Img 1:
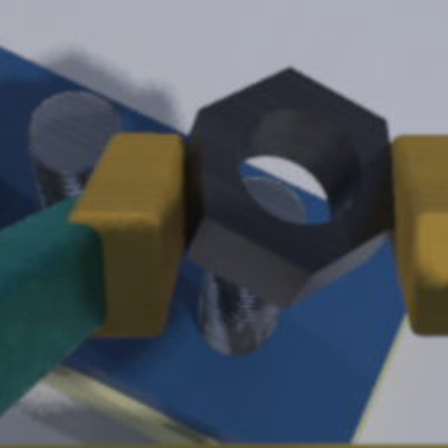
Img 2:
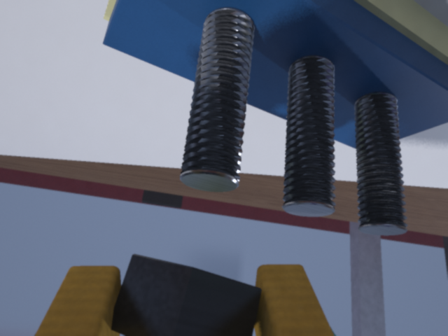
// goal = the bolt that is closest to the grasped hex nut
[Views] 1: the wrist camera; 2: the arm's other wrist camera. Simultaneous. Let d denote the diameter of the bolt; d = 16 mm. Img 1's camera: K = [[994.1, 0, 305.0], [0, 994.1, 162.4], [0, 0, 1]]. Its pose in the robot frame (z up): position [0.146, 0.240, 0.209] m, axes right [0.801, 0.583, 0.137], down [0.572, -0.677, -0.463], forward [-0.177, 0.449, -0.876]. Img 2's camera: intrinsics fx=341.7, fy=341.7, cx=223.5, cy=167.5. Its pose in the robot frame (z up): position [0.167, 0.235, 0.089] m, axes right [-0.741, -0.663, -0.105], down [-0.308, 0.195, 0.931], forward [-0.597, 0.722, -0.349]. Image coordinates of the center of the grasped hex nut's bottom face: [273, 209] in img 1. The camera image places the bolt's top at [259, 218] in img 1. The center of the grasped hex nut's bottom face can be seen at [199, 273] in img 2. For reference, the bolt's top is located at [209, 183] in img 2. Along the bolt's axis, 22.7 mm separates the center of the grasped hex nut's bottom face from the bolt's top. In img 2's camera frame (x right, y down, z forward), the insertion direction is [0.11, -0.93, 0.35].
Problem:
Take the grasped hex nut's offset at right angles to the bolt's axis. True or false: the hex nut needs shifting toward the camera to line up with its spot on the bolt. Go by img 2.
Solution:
False
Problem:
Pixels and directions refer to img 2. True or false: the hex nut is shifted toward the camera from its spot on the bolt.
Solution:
True
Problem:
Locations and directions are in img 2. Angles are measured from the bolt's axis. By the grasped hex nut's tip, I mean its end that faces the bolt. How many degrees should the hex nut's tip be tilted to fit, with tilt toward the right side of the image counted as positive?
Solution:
-9°
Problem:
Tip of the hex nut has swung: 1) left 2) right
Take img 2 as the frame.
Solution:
2
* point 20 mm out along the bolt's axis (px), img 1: [273, 161]
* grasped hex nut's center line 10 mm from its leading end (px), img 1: [293, 177]
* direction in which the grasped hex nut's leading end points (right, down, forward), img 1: [-0.28, 0.45, 0.85]
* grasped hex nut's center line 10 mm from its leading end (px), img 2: [185, 323]
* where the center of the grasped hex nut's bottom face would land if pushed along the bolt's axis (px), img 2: [211, 172]
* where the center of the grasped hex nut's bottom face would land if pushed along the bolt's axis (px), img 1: [258, 269]
